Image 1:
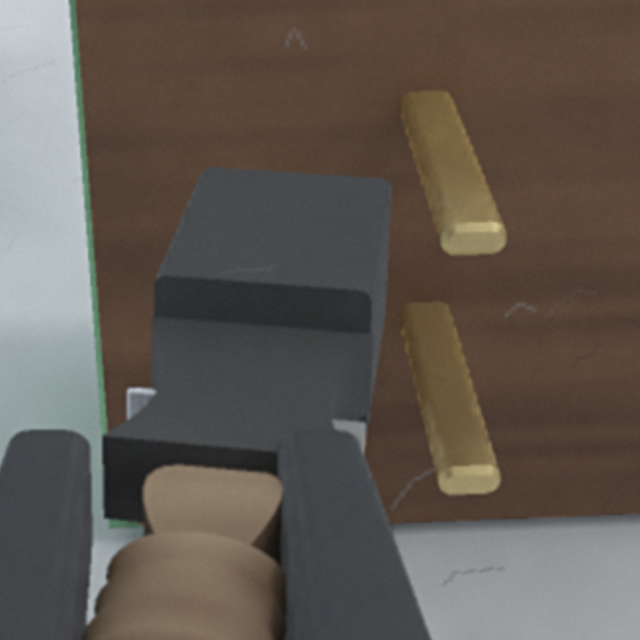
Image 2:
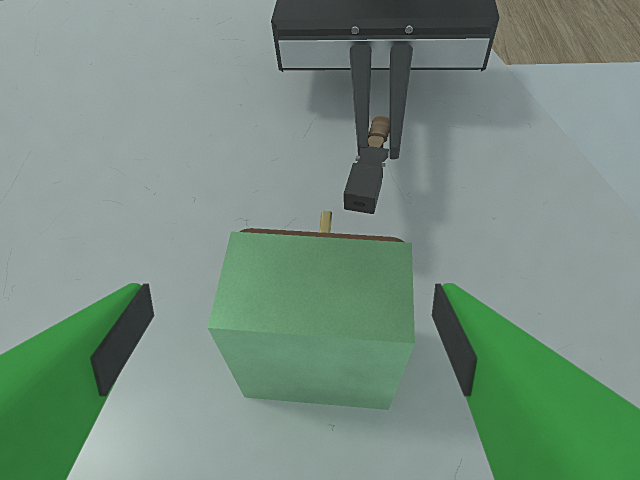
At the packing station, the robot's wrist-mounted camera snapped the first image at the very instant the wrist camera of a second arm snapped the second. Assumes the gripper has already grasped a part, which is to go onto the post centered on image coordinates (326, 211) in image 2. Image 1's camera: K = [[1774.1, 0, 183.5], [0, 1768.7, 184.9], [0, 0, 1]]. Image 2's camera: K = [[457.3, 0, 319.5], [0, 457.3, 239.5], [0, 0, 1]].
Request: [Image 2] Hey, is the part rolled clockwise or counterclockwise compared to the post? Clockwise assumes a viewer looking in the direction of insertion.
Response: clockwise

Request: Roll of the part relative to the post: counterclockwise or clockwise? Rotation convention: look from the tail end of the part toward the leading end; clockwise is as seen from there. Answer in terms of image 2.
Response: clockwise

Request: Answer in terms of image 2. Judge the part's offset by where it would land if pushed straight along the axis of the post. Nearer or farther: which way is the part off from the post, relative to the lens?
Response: Nearer

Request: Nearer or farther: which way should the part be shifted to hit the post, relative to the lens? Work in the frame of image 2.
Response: Farther

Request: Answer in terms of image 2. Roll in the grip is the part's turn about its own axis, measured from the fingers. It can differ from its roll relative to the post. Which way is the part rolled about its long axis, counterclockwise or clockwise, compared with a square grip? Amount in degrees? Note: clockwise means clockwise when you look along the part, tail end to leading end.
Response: 0°

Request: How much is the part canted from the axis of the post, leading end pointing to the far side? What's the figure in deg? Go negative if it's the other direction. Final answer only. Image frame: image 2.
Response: 1

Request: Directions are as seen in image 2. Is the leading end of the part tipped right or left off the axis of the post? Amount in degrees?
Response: 10° left

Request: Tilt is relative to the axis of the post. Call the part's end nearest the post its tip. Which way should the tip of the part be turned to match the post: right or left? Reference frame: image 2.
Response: Right

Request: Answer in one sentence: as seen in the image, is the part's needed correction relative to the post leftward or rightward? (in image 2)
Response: Its needed correction is leftward.

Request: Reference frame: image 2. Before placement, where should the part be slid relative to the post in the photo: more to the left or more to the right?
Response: It should be slid more to the left.
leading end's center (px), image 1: [293, 243]
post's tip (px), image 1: [474, 241]
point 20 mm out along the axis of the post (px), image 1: [514, 352]
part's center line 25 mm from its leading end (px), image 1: [252, 390]
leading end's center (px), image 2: [359, 204]
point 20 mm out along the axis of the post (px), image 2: [329, 182]
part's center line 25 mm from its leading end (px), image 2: [369, 168]
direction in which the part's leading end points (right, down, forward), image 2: [-0.26, 0.80, -0.54]
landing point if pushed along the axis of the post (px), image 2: [358, 210]
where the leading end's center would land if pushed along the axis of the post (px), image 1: [291, 223]

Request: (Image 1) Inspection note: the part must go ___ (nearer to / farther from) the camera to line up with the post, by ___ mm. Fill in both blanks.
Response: Farther from, 5.8 mm

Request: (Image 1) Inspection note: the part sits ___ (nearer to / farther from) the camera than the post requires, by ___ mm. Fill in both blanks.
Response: Nearer to, 5.8 mm
